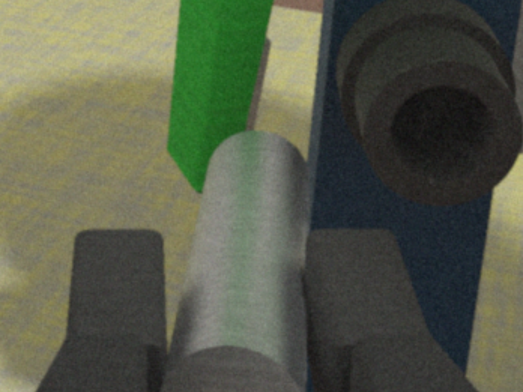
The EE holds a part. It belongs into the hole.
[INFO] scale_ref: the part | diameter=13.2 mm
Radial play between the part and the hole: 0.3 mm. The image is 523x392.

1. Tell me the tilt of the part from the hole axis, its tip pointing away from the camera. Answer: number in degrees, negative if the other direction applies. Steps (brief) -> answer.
Tip at (258, 178)
30 mm back along its center line: (244, 297)
If it were straight, that would be at (260, 305)
The difference has a component of 10.1 px towards the camera
At about 8.49 px/mm, that's 10.1 / 8.49 = 1.2 mm
Its tail end leans asin(1.2 / 30) = 2° that way, so its tip points away from the camera
So: 2
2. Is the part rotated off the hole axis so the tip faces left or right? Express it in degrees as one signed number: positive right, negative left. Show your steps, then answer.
Tip at (258, 178)
30 mm back along its center line: (244, 297)
If it were straight, that would be at (260, 305)
The difference has a component of 14.4 px left
At about 9.44 px/mm, that's 14.4 / 9.44 = 1.5 mm
Its tail end leans asin(1.5 / 30) = 3° that way, so its tip points right
So: 3
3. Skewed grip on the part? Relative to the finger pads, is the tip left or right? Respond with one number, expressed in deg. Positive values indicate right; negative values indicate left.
8
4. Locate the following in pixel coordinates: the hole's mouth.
(442, 134)
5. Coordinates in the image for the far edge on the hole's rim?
(450, 180)
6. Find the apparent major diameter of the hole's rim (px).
104 px
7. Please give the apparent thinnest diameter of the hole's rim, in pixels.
93 px
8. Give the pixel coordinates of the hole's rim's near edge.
(434, 88)
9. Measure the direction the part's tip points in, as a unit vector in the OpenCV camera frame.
[0.14, -0.23, 0.96]
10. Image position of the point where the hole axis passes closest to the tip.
(456, 170)
